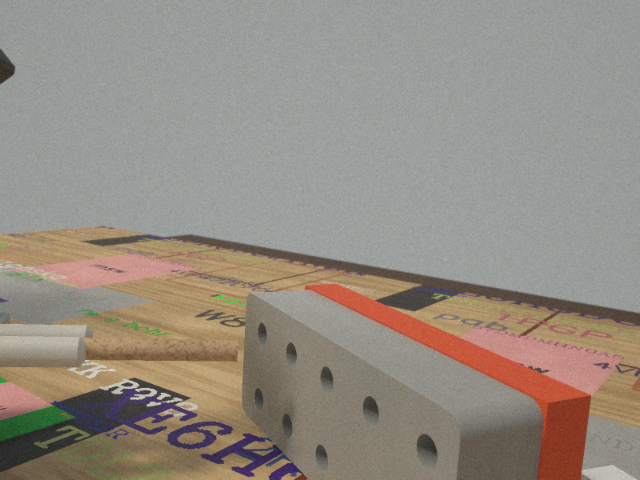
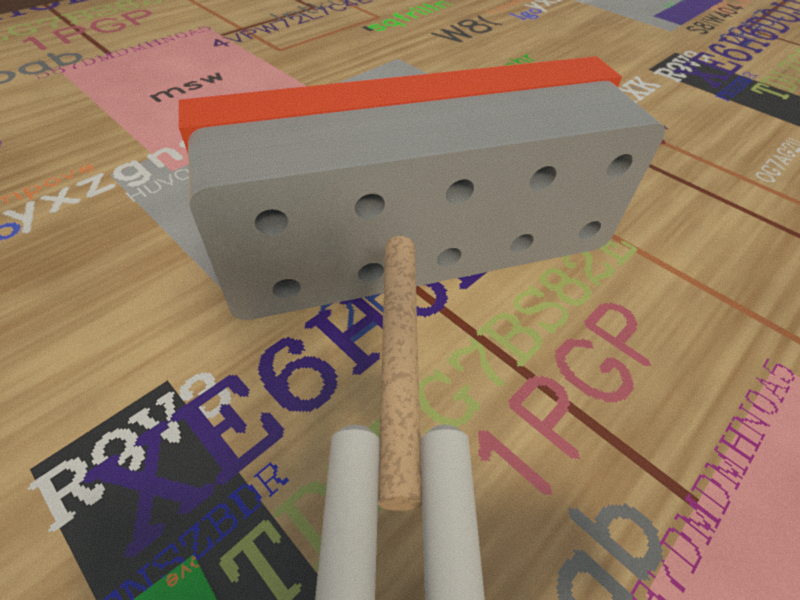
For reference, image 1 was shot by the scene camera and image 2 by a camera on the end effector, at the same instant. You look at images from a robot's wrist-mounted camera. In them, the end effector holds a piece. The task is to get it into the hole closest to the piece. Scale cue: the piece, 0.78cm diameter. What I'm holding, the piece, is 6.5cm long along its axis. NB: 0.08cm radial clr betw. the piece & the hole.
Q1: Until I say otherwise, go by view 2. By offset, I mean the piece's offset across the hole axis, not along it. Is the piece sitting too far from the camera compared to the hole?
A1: No

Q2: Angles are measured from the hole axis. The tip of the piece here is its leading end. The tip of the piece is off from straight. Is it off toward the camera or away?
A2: away

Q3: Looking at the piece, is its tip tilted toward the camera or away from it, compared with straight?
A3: away

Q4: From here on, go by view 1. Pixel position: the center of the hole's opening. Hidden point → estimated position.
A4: (291, 354)

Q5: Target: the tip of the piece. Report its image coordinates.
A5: (237, 350)

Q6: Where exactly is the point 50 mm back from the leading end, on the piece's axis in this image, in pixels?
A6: (94, 348)

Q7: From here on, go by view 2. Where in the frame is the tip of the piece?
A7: (399, 247)

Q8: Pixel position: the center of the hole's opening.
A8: (369, 206)

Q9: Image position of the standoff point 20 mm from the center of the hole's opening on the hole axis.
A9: (388, 252)

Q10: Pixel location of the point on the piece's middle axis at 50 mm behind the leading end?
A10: (399, 424)

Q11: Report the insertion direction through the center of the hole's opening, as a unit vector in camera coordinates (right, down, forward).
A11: [-0.29, -0.74, 0.60]

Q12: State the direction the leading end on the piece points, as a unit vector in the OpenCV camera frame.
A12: [0.00, -0.76, 0.65]

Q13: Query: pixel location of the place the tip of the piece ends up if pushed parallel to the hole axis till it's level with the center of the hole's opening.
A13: (377, 193)

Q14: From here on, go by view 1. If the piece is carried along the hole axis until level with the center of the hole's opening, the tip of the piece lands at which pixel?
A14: (294, 345)
